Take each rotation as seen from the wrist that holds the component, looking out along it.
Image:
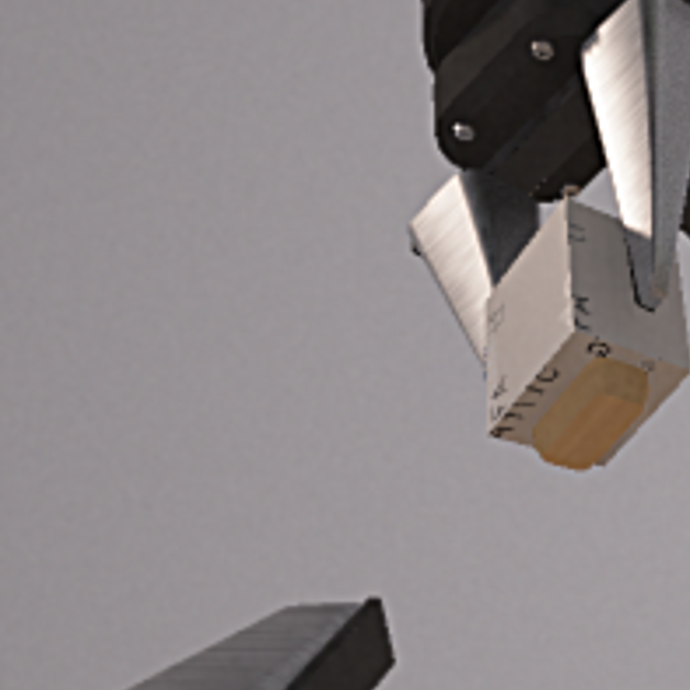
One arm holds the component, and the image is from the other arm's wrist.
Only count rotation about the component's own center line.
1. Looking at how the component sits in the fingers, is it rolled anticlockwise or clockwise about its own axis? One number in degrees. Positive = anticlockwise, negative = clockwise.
-9
